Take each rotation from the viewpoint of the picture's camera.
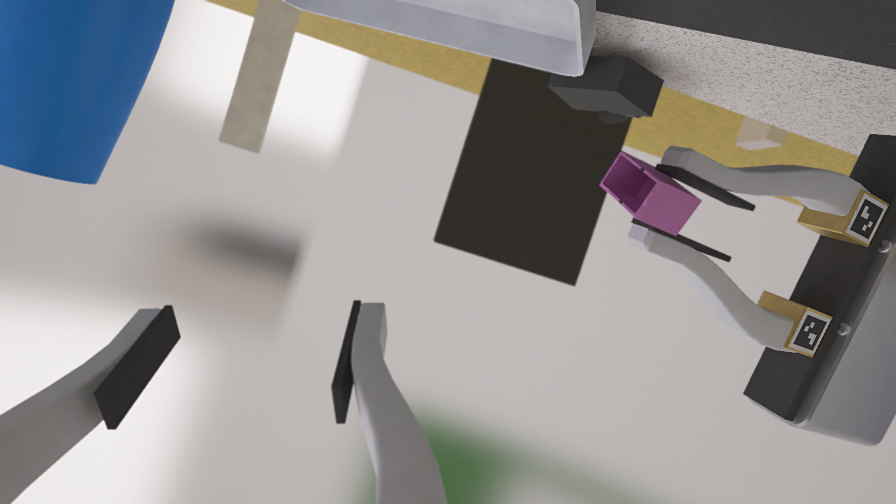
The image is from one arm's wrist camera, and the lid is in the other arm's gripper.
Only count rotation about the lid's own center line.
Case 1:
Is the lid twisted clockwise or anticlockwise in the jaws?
clockwise

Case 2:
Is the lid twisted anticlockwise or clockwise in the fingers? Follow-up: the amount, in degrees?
17° clockwise
